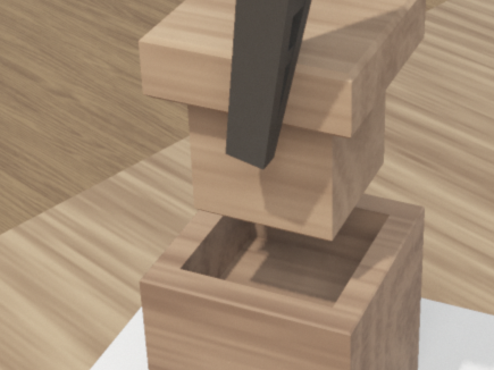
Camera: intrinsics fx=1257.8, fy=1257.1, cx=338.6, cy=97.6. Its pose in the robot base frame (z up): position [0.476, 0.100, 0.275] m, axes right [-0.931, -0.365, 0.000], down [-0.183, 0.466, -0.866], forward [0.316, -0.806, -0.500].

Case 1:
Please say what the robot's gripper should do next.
It's lined up and straight, so slide it straight in.
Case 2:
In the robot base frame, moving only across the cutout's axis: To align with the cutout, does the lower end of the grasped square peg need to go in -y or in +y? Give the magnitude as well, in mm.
0 mm
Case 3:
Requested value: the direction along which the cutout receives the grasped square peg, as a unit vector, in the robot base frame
[0.00, 0.00, -1.00]
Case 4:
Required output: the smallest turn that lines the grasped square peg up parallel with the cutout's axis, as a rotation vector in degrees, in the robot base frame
[0, 0, 0]
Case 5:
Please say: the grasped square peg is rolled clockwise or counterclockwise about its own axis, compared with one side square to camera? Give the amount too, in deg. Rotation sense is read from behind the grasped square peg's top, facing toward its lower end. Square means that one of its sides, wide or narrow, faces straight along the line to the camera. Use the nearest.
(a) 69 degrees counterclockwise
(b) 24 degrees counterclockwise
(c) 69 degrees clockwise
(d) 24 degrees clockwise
d
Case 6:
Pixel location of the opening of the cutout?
[287, 241]
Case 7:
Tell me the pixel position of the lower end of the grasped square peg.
[291, 189]
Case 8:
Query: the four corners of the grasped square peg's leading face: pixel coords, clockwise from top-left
[259, 143], [376, 169], [328, 240], [202, 210]
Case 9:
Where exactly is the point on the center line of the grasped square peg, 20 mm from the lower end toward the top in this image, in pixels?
[290, 103]
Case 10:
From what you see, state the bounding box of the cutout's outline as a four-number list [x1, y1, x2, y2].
[179, 183, 389, 307]
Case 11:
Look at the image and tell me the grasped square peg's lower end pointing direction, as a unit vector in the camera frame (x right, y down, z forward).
[0.00, 0.87, 0.50]
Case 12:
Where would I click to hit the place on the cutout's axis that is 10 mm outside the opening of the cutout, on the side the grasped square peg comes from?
[286, 201]
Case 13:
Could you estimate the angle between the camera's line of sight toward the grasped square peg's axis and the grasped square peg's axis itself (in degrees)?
56 degrees
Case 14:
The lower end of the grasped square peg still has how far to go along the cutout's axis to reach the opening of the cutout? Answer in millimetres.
13 mm
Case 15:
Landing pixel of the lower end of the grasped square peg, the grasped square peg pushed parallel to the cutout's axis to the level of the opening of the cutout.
[293, 242]
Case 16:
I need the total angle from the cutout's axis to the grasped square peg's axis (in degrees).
0 degrees
